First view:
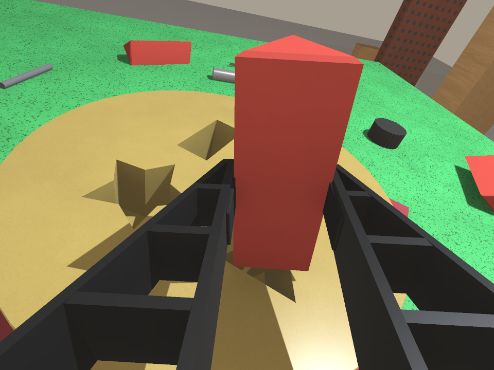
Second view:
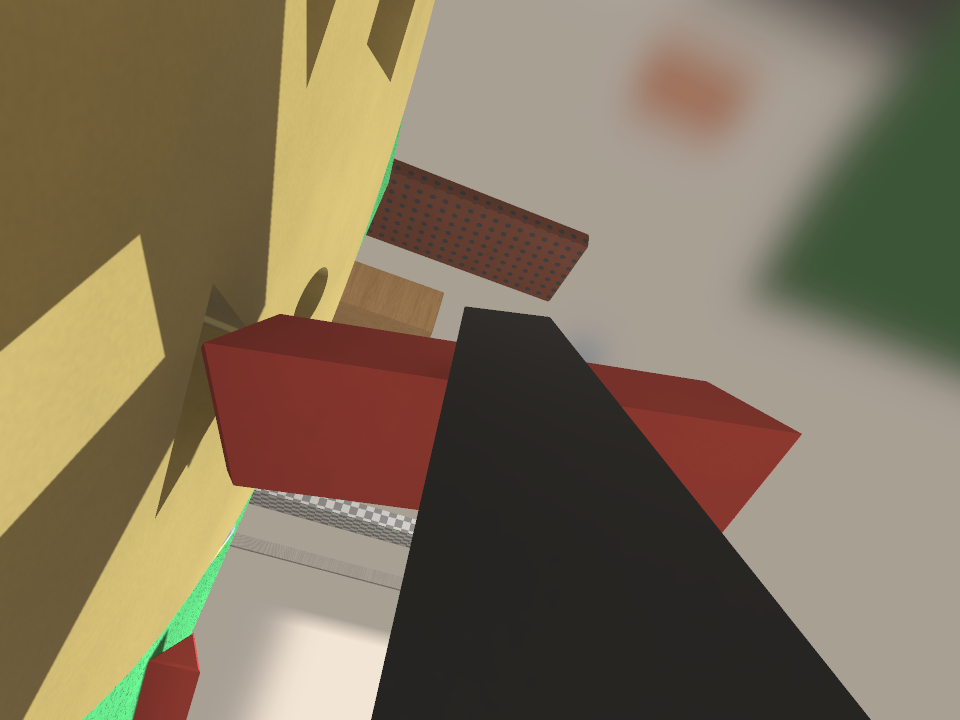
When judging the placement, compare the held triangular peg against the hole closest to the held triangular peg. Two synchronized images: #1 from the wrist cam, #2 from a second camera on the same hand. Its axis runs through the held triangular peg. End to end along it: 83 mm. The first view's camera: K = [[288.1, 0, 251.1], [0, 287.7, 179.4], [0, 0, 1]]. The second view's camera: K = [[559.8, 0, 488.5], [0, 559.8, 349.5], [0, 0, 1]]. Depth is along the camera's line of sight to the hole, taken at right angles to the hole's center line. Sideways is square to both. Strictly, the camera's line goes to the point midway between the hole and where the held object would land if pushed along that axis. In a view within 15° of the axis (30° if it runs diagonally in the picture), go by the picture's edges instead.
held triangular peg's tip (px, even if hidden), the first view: [270, 253]
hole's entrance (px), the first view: [266, 260]
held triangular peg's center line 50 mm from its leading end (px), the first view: [283, 154]
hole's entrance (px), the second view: [213, 381]
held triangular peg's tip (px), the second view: [235, 379]
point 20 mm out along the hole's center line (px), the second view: [343, 421]
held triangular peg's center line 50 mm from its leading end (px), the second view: [549, 426]
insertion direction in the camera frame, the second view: [-0.93, -0.32, -0.16]
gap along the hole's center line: 2.2 mm
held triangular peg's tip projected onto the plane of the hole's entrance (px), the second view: [220, 375]
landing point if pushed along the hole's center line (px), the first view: [268, 256]
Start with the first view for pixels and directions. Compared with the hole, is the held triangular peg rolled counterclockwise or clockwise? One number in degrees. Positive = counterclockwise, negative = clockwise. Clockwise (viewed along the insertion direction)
24
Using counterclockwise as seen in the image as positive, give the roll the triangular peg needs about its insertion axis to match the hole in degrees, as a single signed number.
-24
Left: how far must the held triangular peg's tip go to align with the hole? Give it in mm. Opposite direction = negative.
0.2
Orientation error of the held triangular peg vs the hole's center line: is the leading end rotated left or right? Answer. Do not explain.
right
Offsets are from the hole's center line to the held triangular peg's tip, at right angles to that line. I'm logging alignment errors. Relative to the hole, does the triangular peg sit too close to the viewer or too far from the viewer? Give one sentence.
It sits too far from the viewer.
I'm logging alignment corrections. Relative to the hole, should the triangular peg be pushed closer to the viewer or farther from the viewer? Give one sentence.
It should be pushed closer to the viewer.
